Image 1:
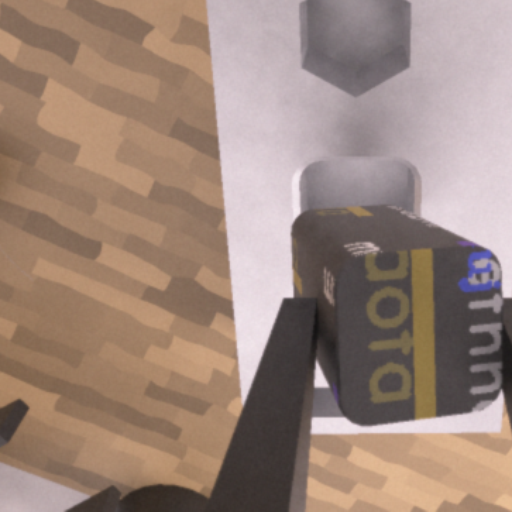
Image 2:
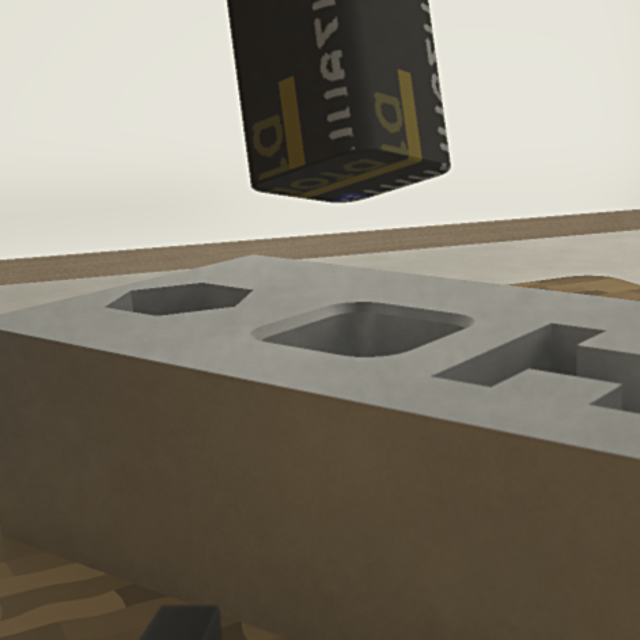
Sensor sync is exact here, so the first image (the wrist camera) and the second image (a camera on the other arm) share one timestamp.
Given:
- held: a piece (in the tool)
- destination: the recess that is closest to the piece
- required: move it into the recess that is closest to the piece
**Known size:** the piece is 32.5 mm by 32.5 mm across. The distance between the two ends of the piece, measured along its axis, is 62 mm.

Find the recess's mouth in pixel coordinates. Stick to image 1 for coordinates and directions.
[357, 216]
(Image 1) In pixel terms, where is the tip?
[352, 266]
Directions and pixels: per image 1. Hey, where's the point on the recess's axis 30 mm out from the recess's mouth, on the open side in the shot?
[357, 264]
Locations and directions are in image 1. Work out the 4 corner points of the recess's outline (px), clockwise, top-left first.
[297, 163], [415, 162], [413, 265], [302, 266]
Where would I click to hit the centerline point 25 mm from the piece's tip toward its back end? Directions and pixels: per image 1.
[374, 288]
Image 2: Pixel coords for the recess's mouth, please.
[363, 326]
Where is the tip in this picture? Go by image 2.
[352, 179]
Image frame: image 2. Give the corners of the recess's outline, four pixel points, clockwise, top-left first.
[244, 334], [351, 301], [478, 319], [379, 358]
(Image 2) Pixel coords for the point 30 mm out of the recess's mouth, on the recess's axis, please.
[356, 184]
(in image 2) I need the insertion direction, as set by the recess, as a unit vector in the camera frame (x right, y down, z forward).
[0.02, 0.95, 0.32]
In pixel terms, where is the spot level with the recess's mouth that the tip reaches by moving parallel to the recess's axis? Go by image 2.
[360, 328]
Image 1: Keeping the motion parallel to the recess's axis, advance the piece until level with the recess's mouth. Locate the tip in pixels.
[352, 216]
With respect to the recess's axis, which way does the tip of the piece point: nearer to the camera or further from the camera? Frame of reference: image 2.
nearer
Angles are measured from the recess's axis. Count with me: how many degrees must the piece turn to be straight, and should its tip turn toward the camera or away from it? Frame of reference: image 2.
21 degrees, away from the camera.
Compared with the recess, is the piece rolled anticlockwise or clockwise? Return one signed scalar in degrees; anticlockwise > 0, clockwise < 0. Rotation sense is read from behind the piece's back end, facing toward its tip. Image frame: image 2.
-1
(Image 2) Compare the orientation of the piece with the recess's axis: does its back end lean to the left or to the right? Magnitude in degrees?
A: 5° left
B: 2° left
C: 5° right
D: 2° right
A
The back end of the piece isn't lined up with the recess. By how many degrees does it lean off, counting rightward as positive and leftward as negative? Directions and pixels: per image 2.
-5°
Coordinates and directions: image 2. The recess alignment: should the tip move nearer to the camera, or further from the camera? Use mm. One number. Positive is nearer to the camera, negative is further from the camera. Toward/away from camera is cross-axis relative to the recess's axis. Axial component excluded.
-1
